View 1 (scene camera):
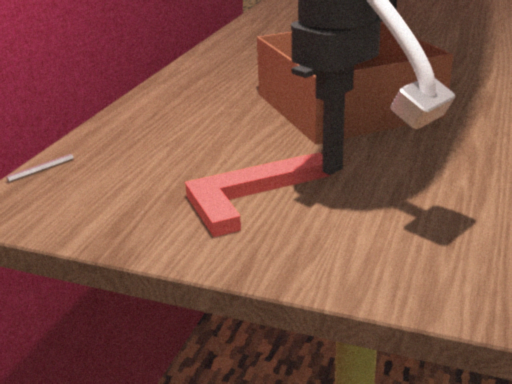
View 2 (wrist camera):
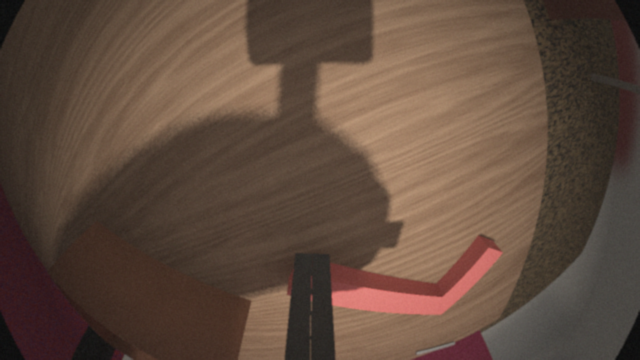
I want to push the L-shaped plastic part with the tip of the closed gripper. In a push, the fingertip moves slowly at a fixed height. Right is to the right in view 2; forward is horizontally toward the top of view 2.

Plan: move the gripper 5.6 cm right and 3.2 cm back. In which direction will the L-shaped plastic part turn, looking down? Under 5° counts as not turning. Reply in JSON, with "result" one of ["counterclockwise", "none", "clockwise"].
{"result": "none"}

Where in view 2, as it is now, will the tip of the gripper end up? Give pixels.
[390, 285]

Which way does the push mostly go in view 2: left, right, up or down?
right

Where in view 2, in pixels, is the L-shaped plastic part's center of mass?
[412, 288]
